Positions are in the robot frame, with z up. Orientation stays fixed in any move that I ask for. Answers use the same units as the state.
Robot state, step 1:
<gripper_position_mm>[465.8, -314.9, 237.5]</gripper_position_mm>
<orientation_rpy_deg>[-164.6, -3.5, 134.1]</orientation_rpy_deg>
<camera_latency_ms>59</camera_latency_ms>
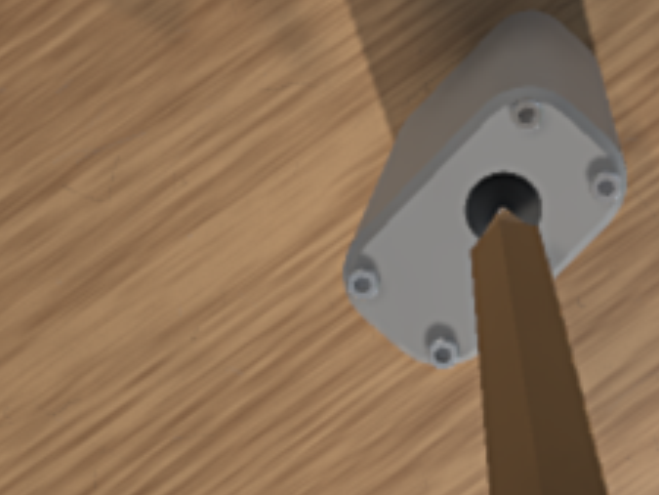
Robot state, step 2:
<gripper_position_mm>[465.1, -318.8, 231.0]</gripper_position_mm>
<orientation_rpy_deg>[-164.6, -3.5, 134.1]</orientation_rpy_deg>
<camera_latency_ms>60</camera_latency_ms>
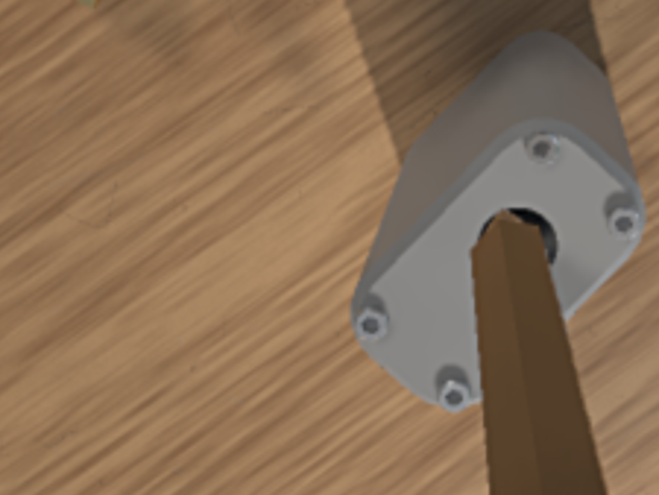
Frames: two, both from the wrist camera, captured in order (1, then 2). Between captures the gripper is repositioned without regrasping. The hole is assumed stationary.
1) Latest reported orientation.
[-164.6, -3.5, 134.1]

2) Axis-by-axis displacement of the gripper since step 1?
[-0.7, -3.9, -6.5]
